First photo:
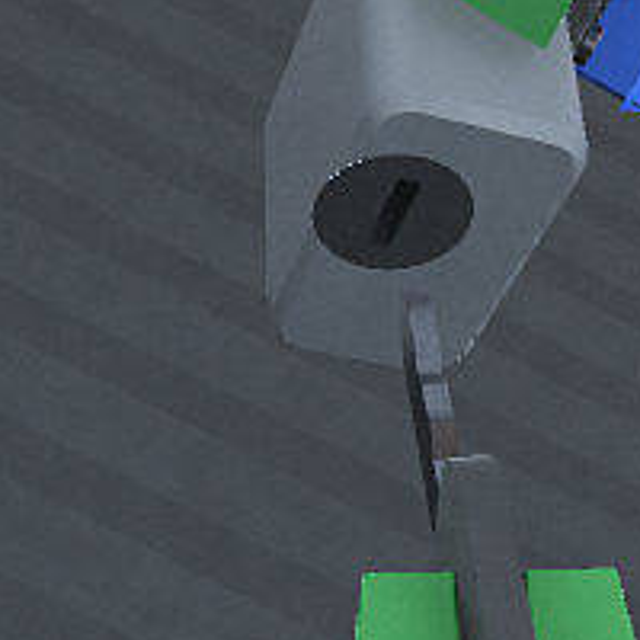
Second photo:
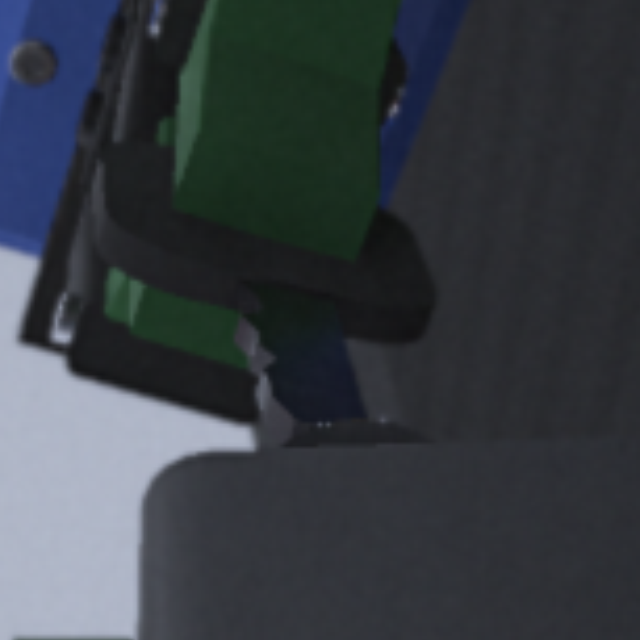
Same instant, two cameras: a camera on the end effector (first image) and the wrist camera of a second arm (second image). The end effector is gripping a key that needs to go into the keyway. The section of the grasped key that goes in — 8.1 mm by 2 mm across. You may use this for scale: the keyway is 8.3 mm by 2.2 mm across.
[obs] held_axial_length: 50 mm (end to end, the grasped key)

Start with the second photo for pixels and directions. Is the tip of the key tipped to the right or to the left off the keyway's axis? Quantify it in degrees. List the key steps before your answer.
Tip at [309, 438]
30 mm back along its center line: [268, 268]
If it were straight, that would be at [289, 246]
The difference has a component of 23.8 px to the left
At about 13.36 px/mm, that's 23.8 / 13.36 = 1.8 mm
Its rear end leans asin(1.8 / 30) = 3° that way, so its tip points to the right
So: 3 degrees right
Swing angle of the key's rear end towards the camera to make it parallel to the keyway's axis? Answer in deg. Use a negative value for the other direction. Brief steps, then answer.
Tip at [309, 438]
30 mm back along its center line: [268, 268]
If it were straight, that would be at [289, 246]
The difference has a component of 18.4 px further from the camera
At about 12.44 px/mm, that's 18.4 / 12.44 = 1.5 mm
Its rear end leans asin(1.5 / 30) = 3° that way, so its tip points nearer to the camera
So: 3
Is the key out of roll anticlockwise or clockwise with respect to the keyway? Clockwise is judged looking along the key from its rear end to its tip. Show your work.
Across its tip, its midline runs from [291, 433] to [328, 442]
Matched to the keyway, that would run from [290, 439] to [328, 436]
So it's rolled about 18° anticlockwise
So: anticlockwise
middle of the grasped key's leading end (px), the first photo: [412, 297]
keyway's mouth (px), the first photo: [393, 214]
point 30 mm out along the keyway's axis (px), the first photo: [415, 498]
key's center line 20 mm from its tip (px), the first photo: [447, 491]
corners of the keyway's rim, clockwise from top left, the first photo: [398, 177], [422, 183], [388, 248], [365, 243]
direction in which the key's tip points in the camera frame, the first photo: [-0.11, -0.84, 0.54]
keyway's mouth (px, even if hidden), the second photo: [355, 525]
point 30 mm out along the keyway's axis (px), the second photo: [327, 308]
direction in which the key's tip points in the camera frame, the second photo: [0.09, 0.52, -0.85]
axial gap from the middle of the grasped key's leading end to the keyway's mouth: 11.3 mm
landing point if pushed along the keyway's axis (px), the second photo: [319, 528]
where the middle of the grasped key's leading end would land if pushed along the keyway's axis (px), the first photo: [404, 197]
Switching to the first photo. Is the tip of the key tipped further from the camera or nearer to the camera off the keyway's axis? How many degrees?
2 degrees further
